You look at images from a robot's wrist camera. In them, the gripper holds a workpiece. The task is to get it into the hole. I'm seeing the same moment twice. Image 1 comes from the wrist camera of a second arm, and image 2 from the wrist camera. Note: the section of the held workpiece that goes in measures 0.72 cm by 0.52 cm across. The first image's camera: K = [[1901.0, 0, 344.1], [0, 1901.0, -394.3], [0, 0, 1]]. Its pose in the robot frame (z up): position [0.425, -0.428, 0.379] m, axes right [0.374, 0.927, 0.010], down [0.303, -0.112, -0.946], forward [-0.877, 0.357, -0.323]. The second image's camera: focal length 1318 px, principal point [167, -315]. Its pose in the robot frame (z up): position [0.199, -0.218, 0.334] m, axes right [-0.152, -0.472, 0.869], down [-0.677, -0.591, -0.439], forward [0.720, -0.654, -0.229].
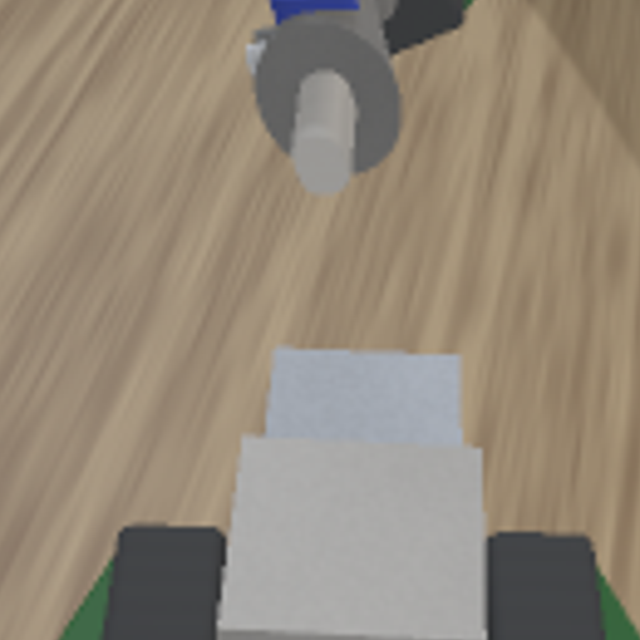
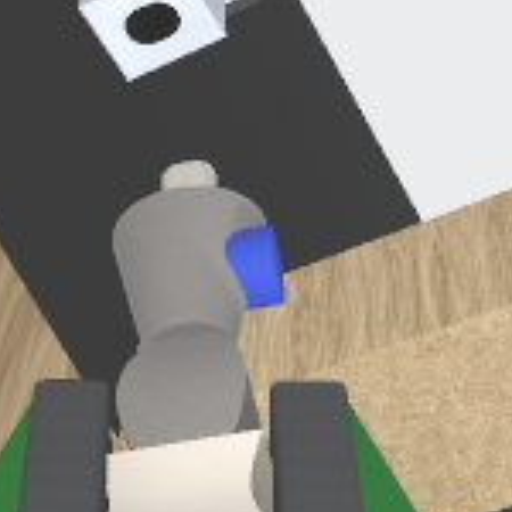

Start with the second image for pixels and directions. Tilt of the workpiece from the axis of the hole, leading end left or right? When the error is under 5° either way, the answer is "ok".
ok
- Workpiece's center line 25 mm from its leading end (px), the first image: [337, 17]
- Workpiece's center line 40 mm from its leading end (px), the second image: [190, 444]
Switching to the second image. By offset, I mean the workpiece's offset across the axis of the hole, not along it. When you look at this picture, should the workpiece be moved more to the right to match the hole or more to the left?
left
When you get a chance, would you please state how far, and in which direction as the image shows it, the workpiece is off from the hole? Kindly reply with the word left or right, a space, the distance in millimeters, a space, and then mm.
right 6 mm
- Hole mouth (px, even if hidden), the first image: [366, 430]
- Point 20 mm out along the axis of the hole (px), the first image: [375, 265]
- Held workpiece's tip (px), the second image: [189, 177]
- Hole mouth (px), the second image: [152, 23]
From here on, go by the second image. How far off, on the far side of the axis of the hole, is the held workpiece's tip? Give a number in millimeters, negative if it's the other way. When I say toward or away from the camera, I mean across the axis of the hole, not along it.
3
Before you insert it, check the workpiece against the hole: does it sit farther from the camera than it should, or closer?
Farther
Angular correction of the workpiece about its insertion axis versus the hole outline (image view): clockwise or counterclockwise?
counterclockwise
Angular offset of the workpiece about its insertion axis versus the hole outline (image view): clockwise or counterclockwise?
clockwise
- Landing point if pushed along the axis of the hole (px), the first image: [298, 393]
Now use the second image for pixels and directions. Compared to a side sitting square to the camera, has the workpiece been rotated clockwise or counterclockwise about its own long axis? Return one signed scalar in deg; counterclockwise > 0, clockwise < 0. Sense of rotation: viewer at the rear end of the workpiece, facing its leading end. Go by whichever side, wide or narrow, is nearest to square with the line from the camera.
13
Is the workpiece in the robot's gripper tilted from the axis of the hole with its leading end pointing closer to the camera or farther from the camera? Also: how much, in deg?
Farther, 1°
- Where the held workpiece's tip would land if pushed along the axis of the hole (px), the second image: [191, 42]
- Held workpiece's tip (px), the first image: [320, 166]
